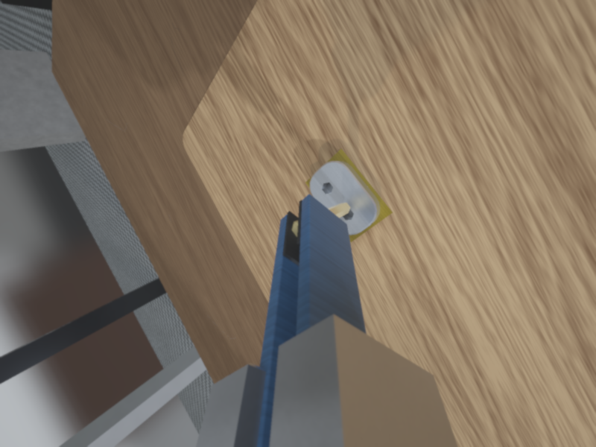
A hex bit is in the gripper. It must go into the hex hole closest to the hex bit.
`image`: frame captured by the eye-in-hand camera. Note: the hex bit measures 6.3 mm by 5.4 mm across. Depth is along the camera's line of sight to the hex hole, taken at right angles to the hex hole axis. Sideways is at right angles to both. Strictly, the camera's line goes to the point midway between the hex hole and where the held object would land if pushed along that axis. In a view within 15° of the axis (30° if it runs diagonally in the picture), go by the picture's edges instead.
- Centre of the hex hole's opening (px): [347, 214]
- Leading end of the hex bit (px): [344, 208]
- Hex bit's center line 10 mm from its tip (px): [338, 210]
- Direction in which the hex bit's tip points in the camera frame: [0.45, -0.19, 0.87]
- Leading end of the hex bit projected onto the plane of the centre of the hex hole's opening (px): [346, 207]
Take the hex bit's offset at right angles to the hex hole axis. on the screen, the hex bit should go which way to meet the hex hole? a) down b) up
a
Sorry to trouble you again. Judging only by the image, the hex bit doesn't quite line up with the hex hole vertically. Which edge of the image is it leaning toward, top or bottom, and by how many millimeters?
Top, 3.7 mm
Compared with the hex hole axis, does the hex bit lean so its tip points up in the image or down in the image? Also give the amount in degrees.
0 deg
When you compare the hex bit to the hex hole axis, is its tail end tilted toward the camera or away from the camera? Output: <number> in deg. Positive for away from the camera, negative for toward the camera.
0
